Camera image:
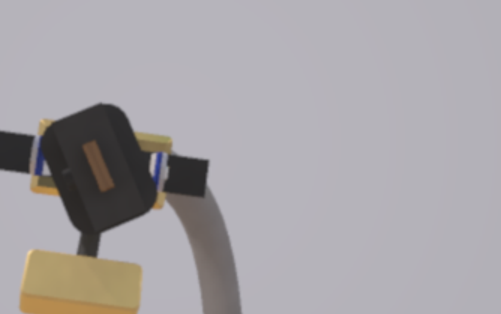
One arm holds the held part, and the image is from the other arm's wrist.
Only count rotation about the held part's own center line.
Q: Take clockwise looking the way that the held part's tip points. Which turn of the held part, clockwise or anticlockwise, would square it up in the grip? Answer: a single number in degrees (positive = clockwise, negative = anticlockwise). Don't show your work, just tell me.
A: -30
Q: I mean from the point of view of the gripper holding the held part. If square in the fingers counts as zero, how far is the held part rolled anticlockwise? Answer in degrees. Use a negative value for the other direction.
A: -30
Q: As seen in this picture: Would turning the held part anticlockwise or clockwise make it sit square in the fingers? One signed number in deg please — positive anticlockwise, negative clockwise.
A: -30
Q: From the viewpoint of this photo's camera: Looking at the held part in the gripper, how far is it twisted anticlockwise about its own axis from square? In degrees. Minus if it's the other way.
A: 30
